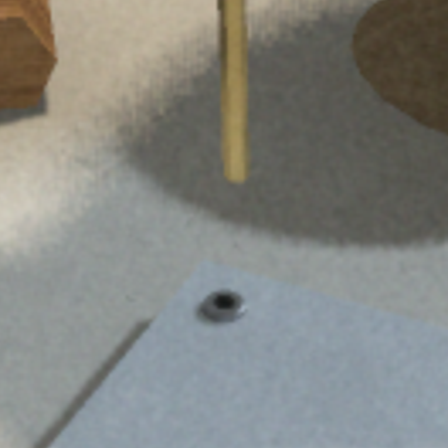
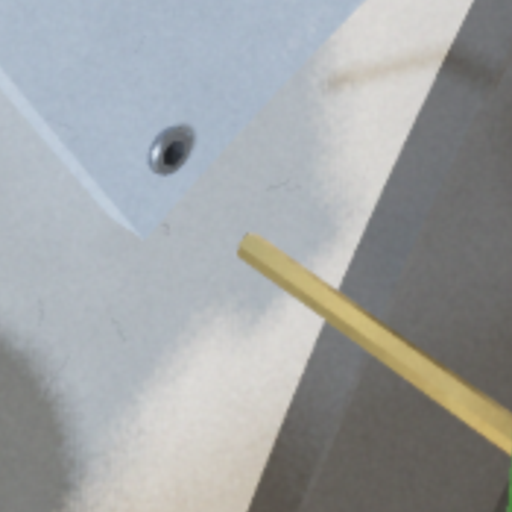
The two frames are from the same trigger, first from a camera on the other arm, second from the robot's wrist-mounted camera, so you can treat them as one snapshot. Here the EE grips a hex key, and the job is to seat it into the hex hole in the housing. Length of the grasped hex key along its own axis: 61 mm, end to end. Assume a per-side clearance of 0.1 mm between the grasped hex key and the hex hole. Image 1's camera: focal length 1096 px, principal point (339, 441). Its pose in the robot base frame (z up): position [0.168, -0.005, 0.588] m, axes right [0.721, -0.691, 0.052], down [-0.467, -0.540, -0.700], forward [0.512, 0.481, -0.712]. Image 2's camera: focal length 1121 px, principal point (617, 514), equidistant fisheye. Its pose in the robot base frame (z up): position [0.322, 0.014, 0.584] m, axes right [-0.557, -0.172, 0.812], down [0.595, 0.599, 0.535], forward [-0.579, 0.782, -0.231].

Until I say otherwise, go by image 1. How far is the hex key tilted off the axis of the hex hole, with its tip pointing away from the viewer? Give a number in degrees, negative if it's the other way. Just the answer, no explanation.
-2

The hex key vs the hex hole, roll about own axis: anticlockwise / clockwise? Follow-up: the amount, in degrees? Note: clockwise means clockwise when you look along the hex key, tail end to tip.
Unclear from this view: somewhere between 18° clockwise and 15° anticlockwise. I'd look again from closer, or from another side.

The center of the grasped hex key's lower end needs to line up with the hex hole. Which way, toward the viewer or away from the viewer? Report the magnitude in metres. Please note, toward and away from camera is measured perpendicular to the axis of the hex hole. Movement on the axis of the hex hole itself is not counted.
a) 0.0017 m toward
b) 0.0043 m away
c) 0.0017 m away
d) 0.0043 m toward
d

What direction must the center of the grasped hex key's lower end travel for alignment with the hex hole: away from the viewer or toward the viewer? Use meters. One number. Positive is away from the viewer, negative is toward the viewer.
-0.0043

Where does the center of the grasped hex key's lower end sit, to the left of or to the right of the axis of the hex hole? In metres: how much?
Right, 0.0022 m

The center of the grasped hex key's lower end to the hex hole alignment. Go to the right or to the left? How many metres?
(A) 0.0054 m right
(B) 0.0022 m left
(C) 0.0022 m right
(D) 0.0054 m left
B
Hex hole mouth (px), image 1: (224, 302)
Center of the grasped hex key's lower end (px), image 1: (236, 176)
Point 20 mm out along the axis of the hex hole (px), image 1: (220, 188)
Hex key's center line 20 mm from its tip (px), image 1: (233, 39)
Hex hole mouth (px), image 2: (174, 153)
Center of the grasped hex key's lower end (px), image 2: (246, 244)
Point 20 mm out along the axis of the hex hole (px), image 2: (277, 217)
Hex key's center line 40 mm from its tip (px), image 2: (502, 427)
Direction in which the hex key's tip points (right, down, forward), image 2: [-0.79, -0.57, 0.22]
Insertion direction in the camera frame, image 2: [-0.81, -0.54, 0.23]
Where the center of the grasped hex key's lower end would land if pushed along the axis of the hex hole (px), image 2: (148, 181)
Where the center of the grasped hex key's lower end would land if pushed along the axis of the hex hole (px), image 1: (238, 284)
